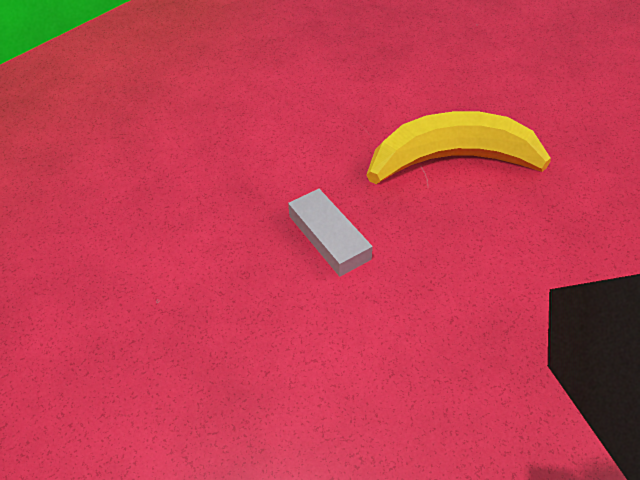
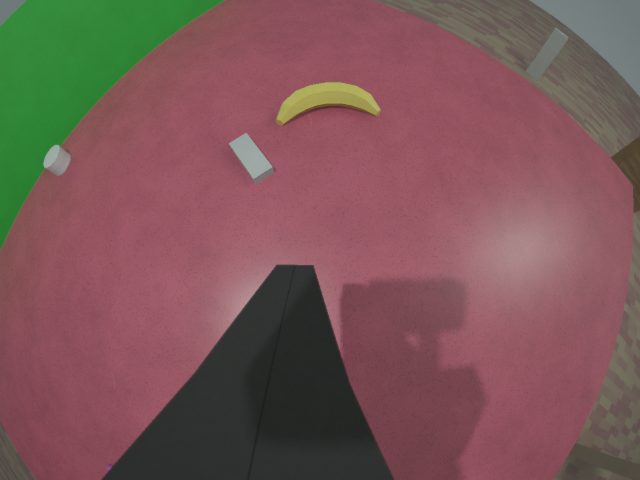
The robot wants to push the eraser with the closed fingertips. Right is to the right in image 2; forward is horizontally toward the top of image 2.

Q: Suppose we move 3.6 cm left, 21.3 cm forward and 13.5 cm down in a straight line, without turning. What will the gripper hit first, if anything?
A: The banana
